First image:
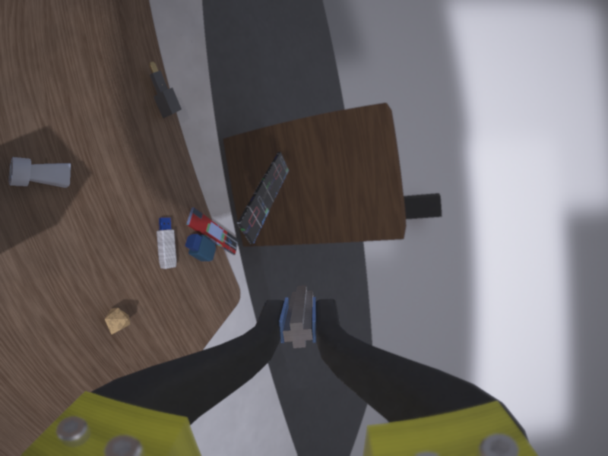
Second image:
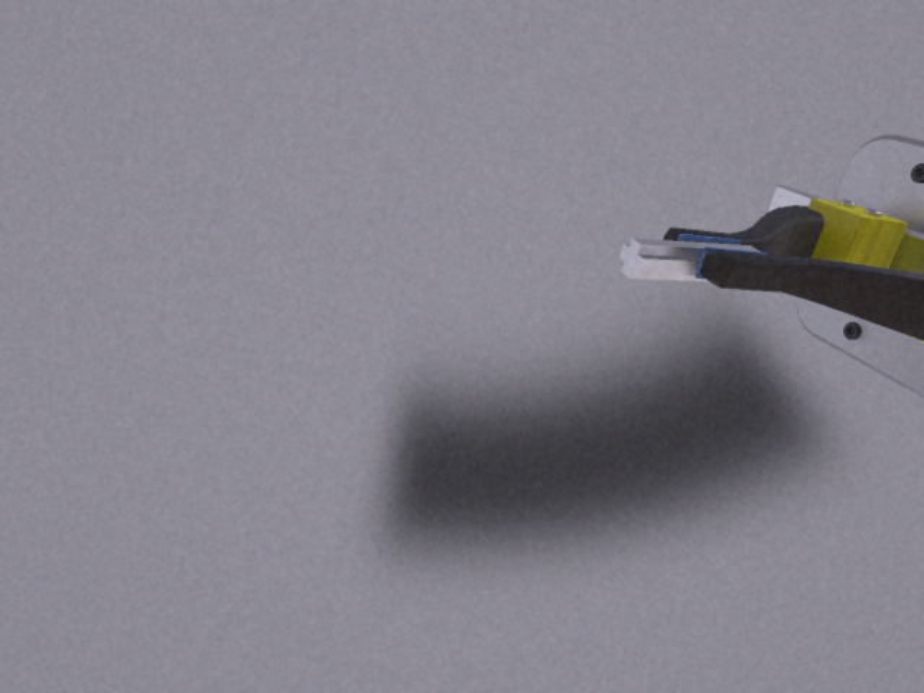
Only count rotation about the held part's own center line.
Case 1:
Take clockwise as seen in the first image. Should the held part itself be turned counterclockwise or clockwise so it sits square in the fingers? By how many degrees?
Clockwise, 5 degrees
